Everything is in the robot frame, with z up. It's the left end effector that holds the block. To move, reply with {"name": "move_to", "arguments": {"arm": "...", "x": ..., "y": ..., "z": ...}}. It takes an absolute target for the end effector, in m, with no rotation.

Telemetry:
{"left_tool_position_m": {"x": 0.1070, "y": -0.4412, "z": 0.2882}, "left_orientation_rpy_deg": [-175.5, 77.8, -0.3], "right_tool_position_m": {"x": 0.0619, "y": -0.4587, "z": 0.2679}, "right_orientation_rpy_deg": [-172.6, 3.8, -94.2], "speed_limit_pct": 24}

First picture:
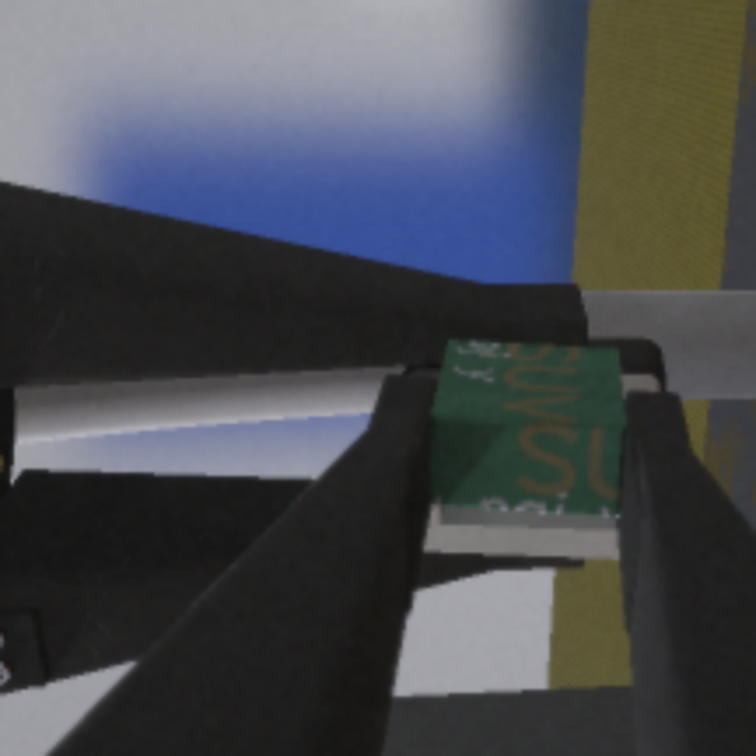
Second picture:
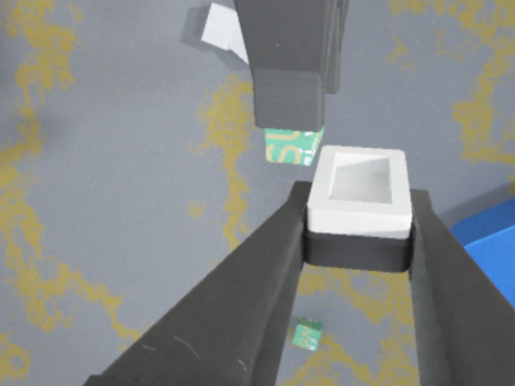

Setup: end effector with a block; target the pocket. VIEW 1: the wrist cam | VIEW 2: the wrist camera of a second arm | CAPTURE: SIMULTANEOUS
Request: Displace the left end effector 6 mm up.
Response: {"name": "move_to", "arguments": {"arm": "left", "x": 0.1070, "y": -0.4412, "z": 0.2942}}
